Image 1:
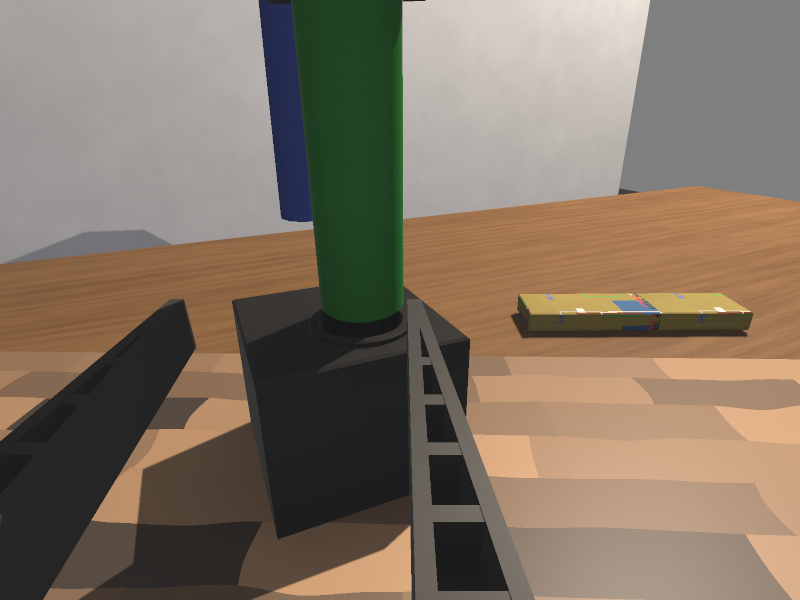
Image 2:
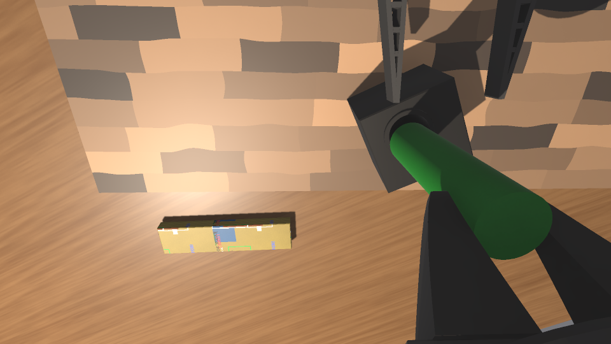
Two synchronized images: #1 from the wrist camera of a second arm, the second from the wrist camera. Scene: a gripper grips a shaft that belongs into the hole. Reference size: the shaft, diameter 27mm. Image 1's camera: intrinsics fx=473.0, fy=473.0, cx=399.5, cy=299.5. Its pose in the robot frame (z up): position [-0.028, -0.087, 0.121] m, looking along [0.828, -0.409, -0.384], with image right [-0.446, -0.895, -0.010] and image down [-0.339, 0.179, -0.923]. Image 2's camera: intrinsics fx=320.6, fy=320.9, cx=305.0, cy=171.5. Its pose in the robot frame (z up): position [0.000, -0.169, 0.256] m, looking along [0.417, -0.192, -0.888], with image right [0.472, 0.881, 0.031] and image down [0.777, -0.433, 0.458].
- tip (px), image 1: (362, 301)
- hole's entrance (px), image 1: (360, 318)
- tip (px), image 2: (410, 142)
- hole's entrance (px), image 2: (409, 134)
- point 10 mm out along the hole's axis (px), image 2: (414, 139)
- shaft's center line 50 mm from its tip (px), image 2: (442, 168)
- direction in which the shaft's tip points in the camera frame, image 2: [-0.02, -0.36, 0.93]
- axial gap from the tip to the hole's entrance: 4.3 mm
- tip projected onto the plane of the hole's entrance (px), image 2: (408, 140)
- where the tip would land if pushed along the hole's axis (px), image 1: (363, 313)
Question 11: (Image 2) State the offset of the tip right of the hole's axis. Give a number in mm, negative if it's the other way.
-0.2
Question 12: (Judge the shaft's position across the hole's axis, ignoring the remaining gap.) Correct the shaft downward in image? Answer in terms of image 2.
No
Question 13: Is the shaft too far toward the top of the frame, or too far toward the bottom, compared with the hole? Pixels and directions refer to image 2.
Too far toward the bottom
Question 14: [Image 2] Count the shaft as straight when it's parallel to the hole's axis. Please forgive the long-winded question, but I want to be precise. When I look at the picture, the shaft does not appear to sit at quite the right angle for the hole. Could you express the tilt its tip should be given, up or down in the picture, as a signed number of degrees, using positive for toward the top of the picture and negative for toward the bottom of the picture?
+6°
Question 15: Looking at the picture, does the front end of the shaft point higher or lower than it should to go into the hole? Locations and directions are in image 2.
lower
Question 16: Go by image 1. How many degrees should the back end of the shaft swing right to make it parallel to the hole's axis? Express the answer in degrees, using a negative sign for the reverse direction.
0
